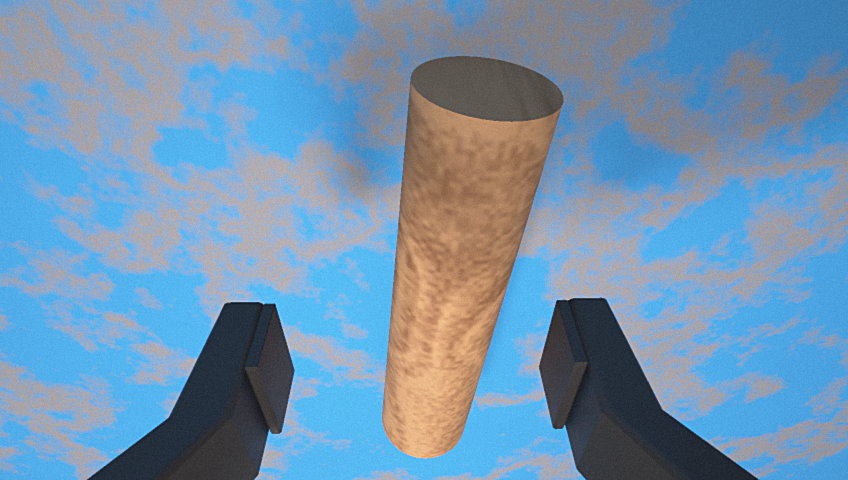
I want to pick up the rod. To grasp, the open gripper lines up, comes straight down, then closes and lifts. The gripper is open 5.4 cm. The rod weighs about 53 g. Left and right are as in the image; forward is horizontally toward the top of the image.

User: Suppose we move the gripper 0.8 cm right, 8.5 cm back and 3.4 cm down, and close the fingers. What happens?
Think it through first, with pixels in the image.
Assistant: Open fingertips: [366, 407] and [510, 405]
Their height above the table: 0.9 cm
Way in: clear.
The fingers overlap it by 2.1 cm from their tips.
Width at the pads: 2.9 cm
Once gripped, the pads press on it head-on.
Weight: about 53 g
Center of mass: [445, 300], 6.1 cm horizontally from the middle of where it's gripped
The pads can hold that.
Answer: It's held firmly, and lifts cleanly.

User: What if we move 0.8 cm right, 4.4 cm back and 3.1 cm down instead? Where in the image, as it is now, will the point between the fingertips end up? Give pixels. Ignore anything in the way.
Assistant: [442, 345]
